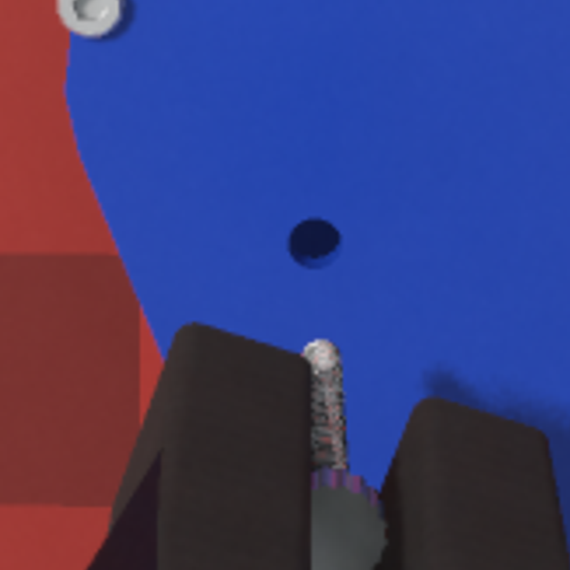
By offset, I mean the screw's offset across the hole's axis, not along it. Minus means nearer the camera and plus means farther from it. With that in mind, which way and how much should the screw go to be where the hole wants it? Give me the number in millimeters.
-2.8 mm
